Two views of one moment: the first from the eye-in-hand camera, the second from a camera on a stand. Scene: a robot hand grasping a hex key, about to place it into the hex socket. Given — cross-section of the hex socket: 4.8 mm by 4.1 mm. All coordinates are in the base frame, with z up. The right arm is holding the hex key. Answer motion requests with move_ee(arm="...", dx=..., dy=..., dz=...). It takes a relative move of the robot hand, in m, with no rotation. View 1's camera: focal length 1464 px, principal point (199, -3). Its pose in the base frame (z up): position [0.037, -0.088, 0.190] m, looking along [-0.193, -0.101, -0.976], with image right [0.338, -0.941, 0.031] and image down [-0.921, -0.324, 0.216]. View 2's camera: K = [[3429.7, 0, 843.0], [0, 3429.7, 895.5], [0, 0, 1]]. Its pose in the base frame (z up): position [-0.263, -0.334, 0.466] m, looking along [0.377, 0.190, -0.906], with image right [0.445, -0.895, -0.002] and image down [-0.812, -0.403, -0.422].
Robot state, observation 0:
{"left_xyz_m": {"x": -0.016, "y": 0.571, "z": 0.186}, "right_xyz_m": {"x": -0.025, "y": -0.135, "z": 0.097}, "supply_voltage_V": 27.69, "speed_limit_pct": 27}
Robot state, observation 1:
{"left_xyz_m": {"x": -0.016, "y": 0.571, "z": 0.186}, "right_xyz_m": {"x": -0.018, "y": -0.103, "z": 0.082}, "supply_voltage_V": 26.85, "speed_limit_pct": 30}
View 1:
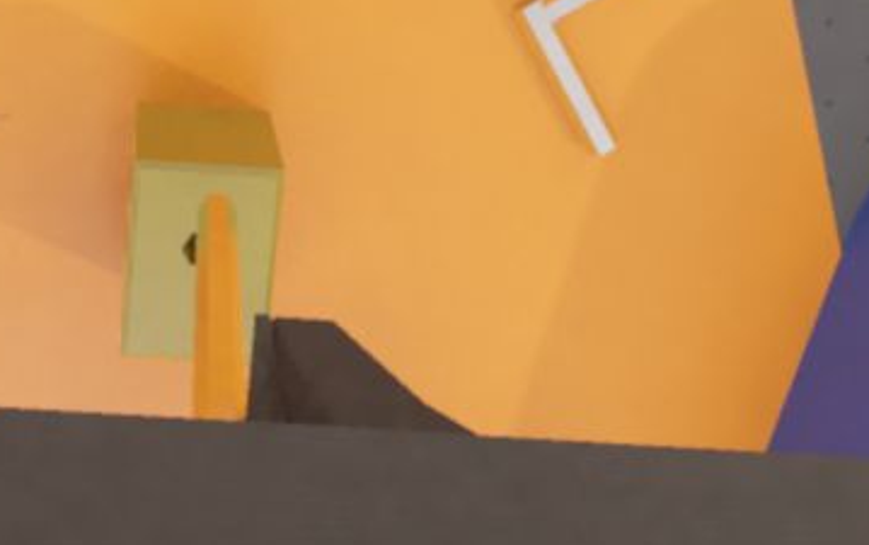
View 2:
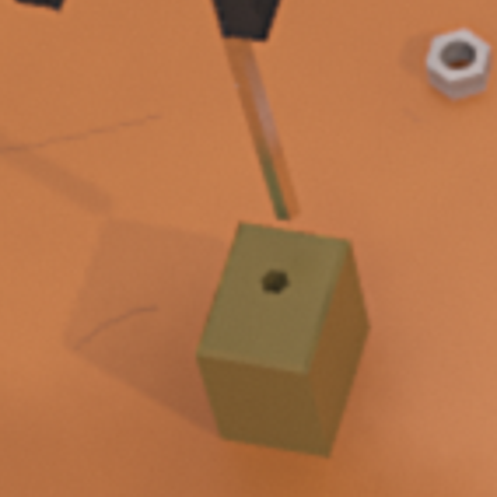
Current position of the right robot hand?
{"x": -0.018, "y": -0.103, "z": 0.082}
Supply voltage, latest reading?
26.85 V
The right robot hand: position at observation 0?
{"x": -0.025, "y": -0.135, "z": 0.097}
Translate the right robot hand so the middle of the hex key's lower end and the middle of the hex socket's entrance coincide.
move_ee(arm="right", dx=-0.008, dy=-0.001, dz=-0.008)
